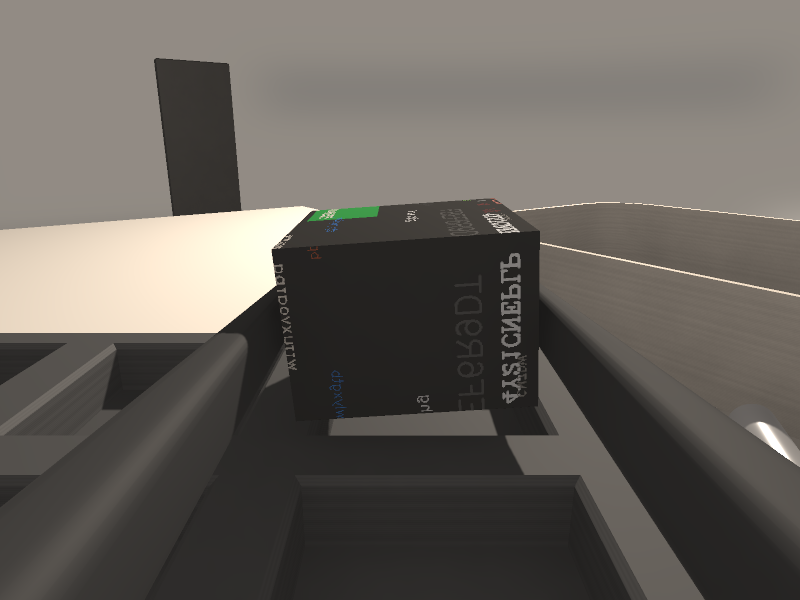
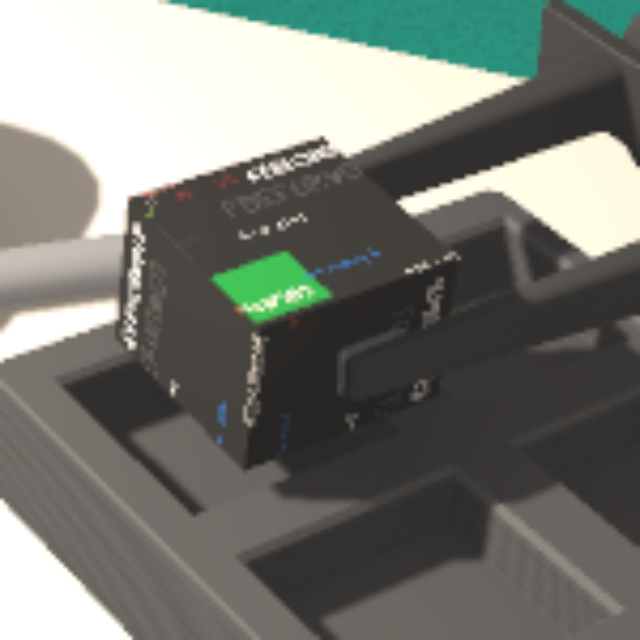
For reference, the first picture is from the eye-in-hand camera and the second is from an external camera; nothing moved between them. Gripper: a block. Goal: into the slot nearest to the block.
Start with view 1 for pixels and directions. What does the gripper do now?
Swing the block's rear end 3.9° right, pivoting on its leading end. Shift the block 3.4 mm right and 8.3 mm away from the camera. Then guide it straight in.
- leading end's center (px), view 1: [413, 364]
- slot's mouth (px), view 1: [426, 380]
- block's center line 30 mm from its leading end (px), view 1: [405, 242]
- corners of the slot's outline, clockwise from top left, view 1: [338, 344], [505, 344], [550, 431], [314, 431]
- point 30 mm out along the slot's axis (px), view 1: [428, 269]
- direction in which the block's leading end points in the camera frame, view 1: [0.07, 0.95, 0.30]
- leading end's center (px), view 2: [276, 366]
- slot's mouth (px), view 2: [231, 402]
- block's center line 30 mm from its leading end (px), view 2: [290, 248]
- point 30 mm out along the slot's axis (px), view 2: [238, 281]
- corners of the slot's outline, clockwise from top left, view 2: [61, 379], [264, 306], [402, 426], [195, 509]
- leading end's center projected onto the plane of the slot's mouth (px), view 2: [274, 399]
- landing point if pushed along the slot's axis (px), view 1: [412, 395]
